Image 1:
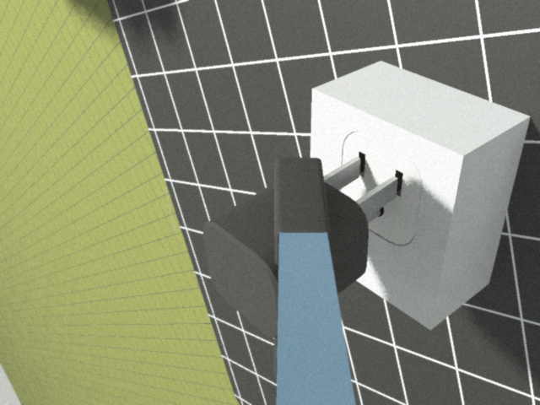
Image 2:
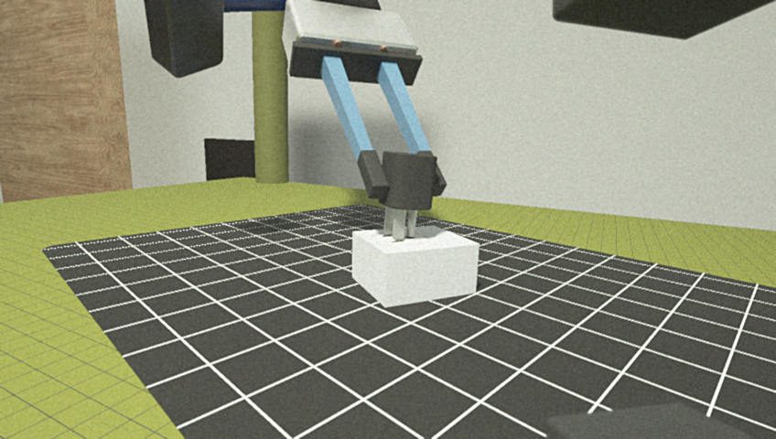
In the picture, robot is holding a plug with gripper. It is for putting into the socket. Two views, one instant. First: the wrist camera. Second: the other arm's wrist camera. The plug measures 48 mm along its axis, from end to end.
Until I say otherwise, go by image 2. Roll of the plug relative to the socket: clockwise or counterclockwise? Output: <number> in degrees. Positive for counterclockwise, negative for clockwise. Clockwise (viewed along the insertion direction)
-1

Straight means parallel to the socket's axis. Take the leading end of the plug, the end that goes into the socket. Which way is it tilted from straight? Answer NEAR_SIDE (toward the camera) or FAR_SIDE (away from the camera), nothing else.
NEAR_SIDE

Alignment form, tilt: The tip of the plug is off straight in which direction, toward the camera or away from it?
The tip is off straight by 2° toward the camera.

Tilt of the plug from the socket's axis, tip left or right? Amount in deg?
left, 4°

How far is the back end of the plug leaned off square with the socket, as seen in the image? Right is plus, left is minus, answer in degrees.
4°
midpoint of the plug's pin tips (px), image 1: [375, 191]
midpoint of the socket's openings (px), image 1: [377, 189]
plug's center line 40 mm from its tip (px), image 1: [264, 265]
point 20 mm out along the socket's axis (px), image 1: [325, 219]
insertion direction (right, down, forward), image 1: [0.75, -0.39, 0.53]
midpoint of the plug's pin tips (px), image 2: [401, 236]
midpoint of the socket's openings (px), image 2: [400, 238]
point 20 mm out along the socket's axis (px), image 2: [401, 203]
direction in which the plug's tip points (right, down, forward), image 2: [-0.10, 0.98, 0.17]
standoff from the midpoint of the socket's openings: 1 mm
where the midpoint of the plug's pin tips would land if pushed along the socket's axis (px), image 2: [401, 238]
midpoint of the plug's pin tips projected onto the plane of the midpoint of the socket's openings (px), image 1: [377, 190]
